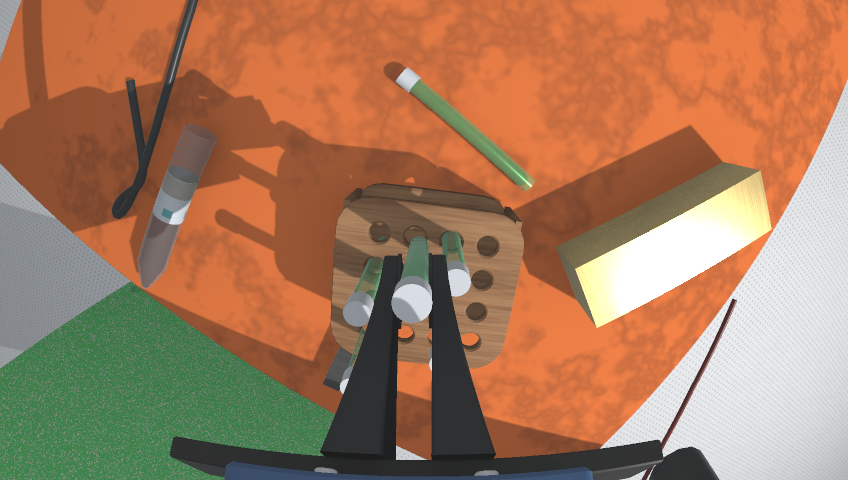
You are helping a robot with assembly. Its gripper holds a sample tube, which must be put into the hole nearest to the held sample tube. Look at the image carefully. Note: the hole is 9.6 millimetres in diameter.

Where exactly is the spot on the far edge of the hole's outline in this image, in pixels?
(413, 247)

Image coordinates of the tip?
(419, 245)

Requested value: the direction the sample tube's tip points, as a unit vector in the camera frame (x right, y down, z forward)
[0.01, -0.15, 0.99]

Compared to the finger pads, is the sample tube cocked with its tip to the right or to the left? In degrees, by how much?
left, 1°

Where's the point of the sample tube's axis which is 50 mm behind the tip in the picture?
(416, 269)

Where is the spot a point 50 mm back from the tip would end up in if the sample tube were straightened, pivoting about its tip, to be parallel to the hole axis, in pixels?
(413, 286)

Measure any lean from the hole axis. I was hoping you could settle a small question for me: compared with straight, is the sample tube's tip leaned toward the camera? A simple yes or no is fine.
No

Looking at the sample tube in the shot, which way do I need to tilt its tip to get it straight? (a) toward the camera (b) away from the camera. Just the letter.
a

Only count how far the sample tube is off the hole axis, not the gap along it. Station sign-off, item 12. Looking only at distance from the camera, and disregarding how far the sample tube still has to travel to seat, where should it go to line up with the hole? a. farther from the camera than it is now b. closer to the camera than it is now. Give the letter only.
b

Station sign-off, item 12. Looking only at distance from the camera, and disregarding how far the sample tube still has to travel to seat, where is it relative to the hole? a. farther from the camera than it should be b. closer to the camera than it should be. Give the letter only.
a

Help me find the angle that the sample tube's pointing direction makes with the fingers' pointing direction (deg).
41°

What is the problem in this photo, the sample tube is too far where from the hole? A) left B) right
B

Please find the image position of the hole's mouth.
(414, 237)

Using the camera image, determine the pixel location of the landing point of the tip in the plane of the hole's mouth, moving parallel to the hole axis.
(419, 244)

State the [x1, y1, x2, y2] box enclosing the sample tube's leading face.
[410, 236, 427, 253]

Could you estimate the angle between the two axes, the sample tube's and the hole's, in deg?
7°
